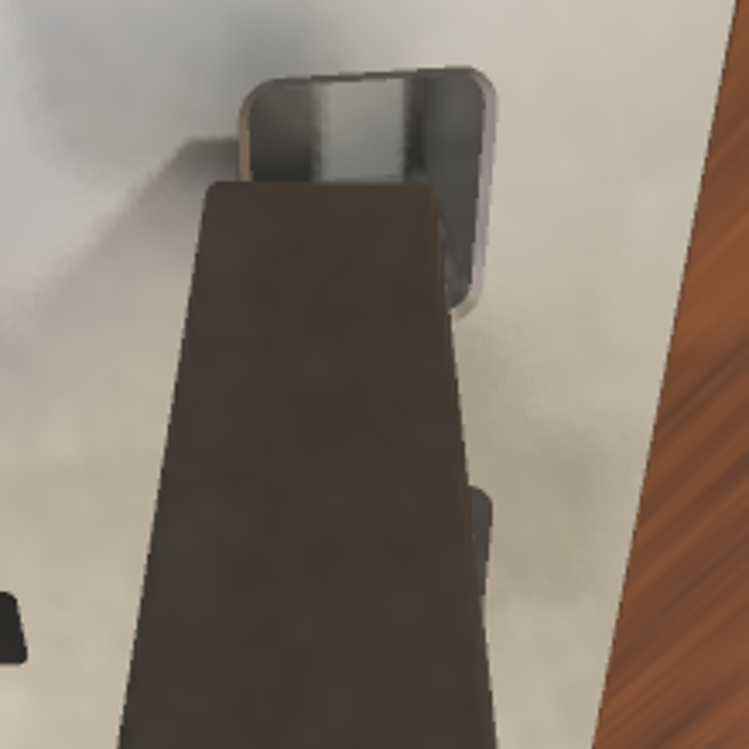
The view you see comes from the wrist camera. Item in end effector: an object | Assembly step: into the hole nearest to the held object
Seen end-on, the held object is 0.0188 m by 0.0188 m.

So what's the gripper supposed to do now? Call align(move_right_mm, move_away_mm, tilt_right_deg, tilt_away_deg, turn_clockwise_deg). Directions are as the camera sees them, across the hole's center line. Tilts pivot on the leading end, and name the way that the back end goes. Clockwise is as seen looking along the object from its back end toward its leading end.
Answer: align(5.9, 2.1, 6, 2, -2)

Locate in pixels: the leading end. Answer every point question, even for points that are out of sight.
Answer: (318, 291)

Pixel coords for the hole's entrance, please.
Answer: (366, 210)

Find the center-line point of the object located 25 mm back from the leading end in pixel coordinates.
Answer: (314, 448)

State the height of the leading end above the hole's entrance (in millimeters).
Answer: 17

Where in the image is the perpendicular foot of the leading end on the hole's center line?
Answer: (390, 293)
